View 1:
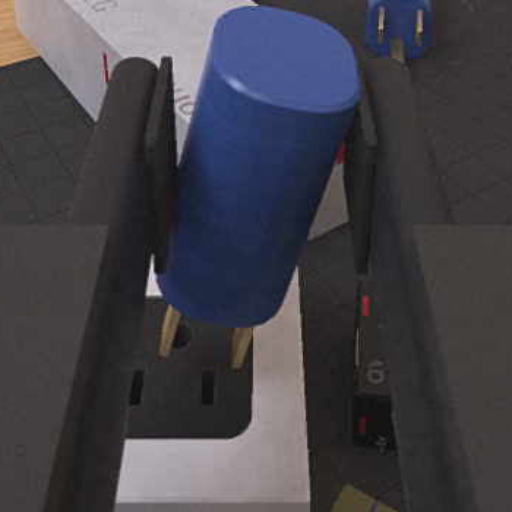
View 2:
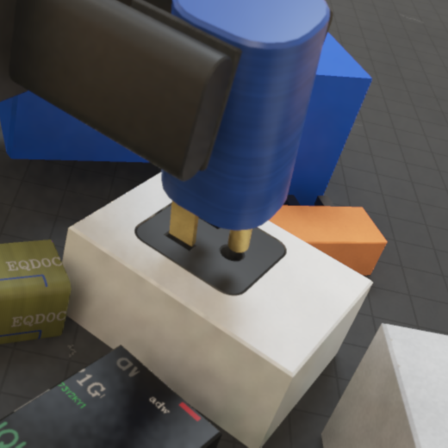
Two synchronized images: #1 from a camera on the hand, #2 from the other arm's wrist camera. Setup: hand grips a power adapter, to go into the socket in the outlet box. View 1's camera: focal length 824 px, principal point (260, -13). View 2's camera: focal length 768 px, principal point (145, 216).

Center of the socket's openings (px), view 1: (174, 360)
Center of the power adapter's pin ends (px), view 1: (202, 323)
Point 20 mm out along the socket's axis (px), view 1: (169, 279)
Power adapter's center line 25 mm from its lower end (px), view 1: (233, 224)
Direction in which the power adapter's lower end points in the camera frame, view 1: [-0.24, 0.86, 0.46]
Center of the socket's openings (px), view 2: (211, 240)
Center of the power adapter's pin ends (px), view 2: (216, 233)
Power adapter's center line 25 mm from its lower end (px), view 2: (228, 152)
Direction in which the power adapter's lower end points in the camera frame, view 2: [-0.03, 0.68, 0.73]
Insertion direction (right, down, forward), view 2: [-0.20, 0.78, 0.59]
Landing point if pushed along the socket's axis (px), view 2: (209, 254)
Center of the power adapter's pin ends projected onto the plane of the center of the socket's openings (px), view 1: (203, 348)
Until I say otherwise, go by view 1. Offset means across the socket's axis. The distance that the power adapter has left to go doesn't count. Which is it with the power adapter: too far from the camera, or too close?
Too far from the camera, 2.0 mm.
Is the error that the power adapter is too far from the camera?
Yes
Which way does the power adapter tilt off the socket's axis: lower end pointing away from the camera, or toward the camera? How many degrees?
3° away
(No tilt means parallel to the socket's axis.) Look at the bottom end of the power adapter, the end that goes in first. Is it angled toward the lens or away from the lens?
away
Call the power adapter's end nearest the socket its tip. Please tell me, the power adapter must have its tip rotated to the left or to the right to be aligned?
To the right.
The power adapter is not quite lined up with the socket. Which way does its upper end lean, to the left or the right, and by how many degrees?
To the right, 14°
